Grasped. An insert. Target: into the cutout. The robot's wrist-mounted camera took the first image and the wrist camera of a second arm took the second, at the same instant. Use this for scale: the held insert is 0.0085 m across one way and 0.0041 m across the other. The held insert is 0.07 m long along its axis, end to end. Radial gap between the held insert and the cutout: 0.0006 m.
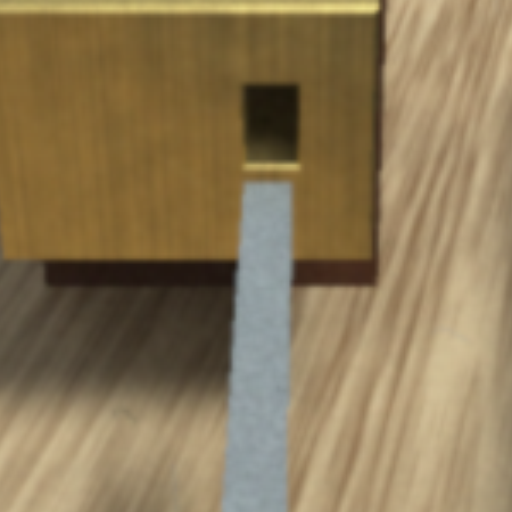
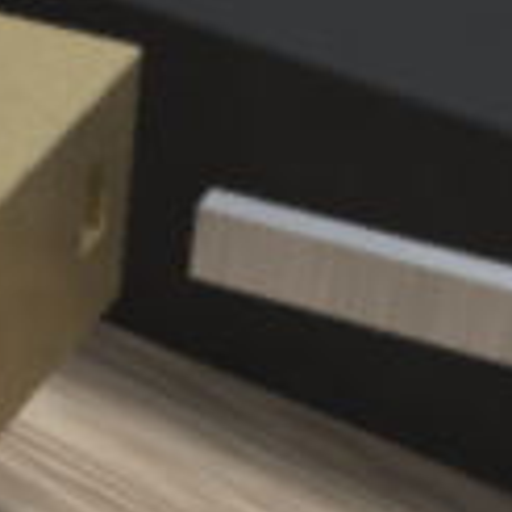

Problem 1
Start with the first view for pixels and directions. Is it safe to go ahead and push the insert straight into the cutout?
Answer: Yes. It's lined up and straight, so guide it straight in.
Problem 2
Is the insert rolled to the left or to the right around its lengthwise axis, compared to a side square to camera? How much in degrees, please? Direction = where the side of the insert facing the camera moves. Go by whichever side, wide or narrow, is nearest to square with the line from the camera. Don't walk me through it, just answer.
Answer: left, 2°
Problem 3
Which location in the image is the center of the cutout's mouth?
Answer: [271, 126]
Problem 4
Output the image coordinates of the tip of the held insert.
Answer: [268, 220]
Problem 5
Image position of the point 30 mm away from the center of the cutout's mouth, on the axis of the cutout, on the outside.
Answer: [261, 384]
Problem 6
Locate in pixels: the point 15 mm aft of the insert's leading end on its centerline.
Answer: [262, 360]
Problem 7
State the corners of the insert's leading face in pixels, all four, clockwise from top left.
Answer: [244, 181], [291, 181], [291, 257], [245, 257]
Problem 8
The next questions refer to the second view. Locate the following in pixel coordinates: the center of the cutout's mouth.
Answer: [95, 202]
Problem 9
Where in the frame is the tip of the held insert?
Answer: [201, 232]
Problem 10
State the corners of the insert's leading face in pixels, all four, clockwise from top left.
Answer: [212, 189], [204, 258], [190, 276], [198, 206]
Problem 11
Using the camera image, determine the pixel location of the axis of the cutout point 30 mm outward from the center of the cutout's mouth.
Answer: [356, 270]
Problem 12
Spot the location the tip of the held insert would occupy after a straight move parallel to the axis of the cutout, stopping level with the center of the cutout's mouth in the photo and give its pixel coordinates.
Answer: [95, 205]
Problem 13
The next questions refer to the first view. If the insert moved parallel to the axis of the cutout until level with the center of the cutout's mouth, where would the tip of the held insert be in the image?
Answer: [271, 129]
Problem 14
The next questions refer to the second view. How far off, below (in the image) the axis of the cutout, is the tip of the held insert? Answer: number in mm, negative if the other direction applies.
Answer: 0
